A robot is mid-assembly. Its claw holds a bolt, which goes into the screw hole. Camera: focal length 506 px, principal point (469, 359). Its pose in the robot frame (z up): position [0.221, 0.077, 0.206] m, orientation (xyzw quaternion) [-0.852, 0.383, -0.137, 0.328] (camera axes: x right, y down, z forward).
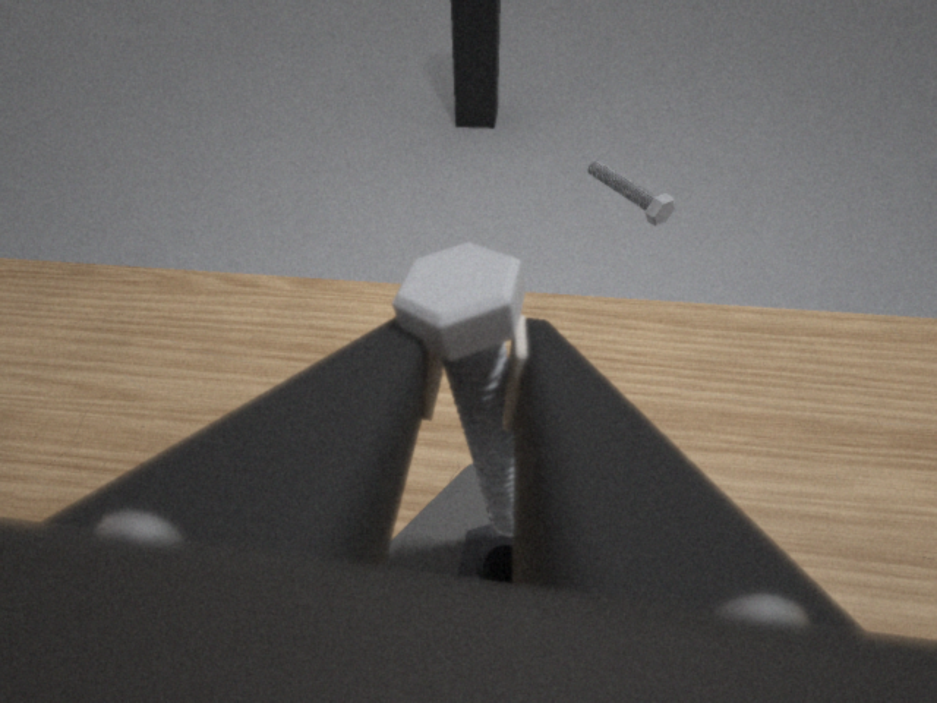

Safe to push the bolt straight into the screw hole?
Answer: Not yet. Tilt the bolt's top 9° right and 3° toward the camera, pivoting on its bottom. Shift the bolt 0.006 m toward the camera. Then slide it straight in.
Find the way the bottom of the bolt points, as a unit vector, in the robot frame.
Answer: [0.05, -0.16, -0.99]
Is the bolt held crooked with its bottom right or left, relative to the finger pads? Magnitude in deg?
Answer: 15° right
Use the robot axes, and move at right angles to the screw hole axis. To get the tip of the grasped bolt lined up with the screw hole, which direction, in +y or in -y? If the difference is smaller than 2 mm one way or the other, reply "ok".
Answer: -y
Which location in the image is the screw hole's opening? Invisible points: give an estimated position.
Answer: (506, 565)
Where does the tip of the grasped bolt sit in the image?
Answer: (512, 516)
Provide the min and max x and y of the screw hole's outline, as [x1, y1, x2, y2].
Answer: [482, 542, 530, 590]
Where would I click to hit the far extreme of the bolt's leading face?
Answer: (514, 496)
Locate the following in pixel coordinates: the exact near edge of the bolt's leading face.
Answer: (510, 537)
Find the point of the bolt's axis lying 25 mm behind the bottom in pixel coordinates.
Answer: (499, 462)
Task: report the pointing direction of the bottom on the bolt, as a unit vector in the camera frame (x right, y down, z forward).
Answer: [0.17, 0.70, 0.69]
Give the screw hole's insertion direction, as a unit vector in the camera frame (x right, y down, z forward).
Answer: [0.02, 0.66, 0.75]
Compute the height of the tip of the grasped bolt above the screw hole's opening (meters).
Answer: 0.020
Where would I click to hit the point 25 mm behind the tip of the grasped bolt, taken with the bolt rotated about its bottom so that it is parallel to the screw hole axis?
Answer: (517, 467)
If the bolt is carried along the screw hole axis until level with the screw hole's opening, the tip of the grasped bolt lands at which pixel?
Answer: (509, 545)
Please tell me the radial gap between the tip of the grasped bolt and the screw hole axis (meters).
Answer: 0.006
